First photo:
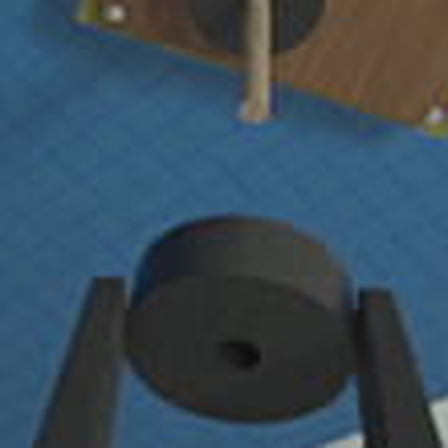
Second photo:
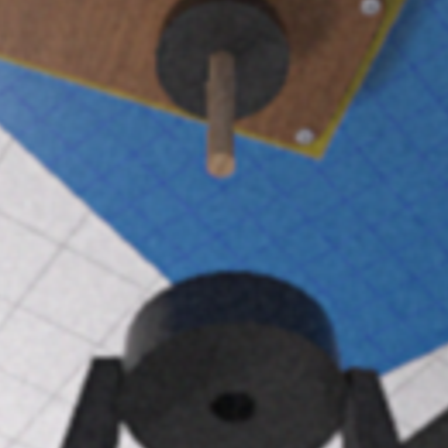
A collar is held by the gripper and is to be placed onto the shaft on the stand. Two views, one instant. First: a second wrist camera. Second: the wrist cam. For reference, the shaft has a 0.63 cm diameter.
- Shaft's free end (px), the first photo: (255, 111)
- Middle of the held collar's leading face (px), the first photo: (242, 292)
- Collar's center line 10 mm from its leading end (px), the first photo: (238, 342)
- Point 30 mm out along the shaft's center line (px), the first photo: (254, 206)
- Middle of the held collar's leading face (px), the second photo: (229, 350)
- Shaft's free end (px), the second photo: (220, 165)
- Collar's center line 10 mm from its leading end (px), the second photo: (232, 395)
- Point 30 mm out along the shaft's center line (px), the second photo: (219, 251)
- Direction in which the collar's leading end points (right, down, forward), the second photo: [0.02, -0.54, 0.84]
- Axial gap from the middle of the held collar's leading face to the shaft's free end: 53.6 mm
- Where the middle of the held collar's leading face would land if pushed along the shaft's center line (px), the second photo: (229, 173)
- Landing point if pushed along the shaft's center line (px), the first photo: (246, 102)
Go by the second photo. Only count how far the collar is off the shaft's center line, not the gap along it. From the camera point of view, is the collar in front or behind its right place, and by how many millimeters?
Behind, 2.3 mm
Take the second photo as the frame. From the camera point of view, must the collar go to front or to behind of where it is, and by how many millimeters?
To front, 2.3 mm
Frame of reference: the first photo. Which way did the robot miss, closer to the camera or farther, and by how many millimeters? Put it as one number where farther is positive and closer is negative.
-2.3 mm
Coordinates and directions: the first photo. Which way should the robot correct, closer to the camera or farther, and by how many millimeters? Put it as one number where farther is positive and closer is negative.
+2.3 mm
